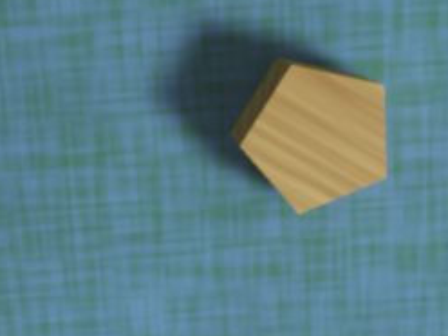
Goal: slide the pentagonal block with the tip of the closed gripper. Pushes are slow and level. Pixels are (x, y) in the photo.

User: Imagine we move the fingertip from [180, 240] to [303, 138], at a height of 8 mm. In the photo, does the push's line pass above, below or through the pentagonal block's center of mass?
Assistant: Through it

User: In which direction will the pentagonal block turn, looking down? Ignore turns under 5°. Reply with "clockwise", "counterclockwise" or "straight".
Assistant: straight
